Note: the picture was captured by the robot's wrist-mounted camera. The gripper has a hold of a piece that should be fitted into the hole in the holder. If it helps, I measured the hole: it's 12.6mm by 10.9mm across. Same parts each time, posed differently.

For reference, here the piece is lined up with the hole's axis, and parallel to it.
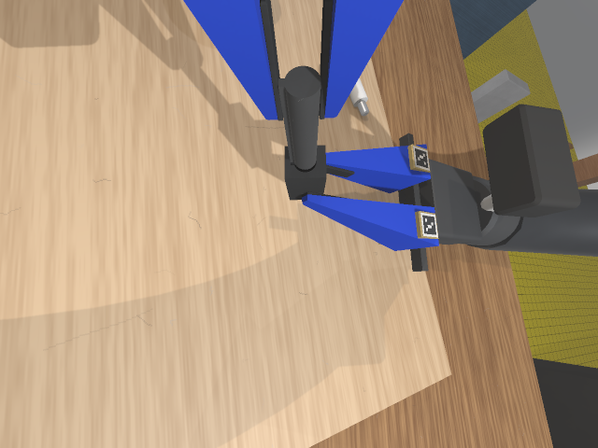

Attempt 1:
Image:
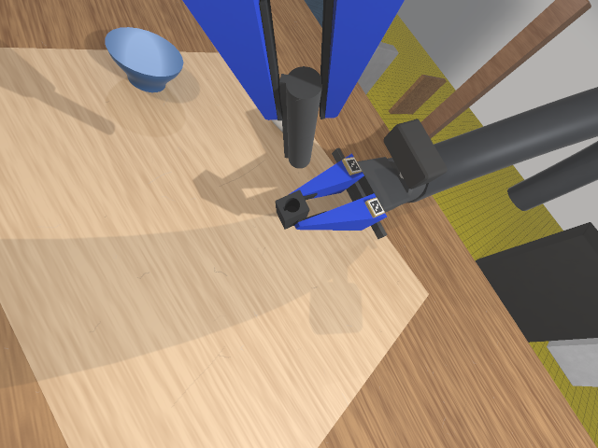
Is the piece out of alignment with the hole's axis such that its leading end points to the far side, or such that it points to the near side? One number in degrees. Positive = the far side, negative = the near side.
1
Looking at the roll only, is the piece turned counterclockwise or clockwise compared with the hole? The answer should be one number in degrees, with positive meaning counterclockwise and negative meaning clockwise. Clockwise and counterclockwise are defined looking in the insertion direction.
-38
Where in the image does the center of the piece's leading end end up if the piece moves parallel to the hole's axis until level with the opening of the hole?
x=293, y=199
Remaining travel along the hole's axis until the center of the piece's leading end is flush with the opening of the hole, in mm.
Hard to tell at this size: roughly 52 to 72 mm. A closer look would help.

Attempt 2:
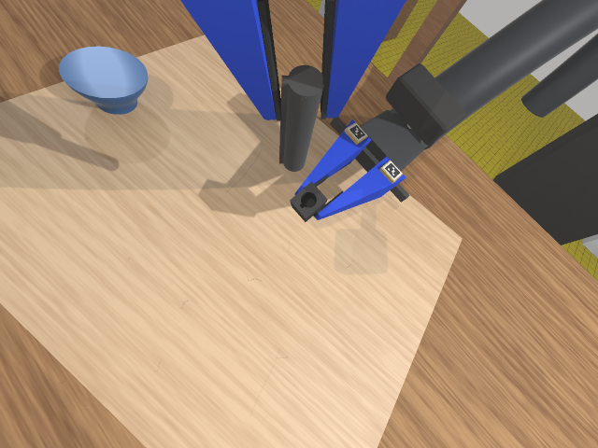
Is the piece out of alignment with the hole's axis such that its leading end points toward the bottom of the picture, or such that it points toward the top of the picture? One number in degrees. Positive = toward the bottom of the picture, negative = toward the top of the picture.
9
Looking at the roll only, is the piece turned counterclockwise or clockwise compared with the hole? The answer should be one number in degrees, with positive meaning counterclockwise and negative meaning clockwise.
-40
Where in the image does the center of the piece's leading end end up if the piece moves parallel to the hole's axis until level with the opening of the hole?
x=297, y=186
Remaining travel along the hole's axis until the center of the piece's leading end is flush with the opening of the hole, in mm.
Hard to tell from nearly end-on: roughly 41 to 60 mm. A side view would help.

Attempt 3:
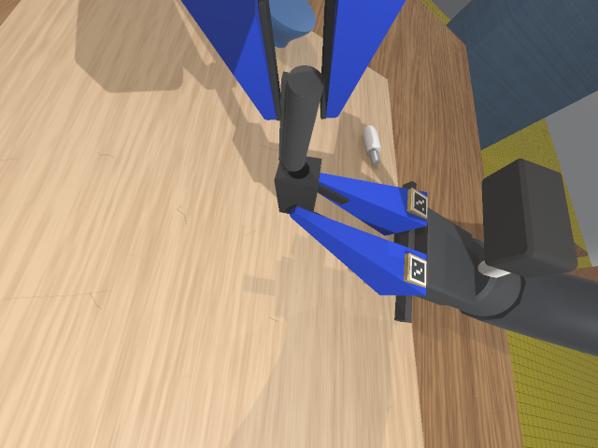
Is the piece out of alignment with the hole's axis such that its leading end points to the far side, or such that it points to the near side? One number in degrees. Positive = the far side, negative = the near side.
9
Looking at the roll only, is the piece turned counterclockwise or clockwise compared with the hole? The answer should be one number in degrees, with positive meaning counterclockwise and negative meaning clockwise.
1
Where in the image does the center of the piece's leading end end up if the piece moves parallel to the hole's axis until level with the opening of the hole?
x=293, y=166
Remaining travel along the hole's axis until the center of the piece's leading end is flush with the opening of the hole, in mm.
4.1 mm

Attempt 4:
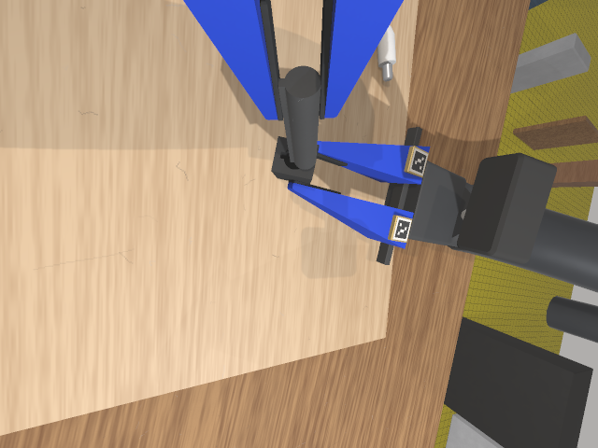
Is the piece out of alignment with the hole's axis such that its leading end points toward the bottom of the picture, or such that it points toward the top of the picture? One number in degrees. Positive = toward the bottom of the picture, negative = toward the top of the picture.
16
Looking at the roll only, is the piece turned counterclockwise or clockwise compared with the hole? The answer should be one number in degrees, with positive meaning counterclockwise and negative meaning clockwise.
13
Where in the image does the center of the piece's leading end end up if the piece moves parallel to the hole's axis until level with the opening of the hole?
x=305, y=159
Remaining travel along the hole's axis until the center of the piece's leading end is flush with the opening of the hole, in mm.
Hard to tell from nearly end-on: roughly 0 to 5 mm. A side view would help.
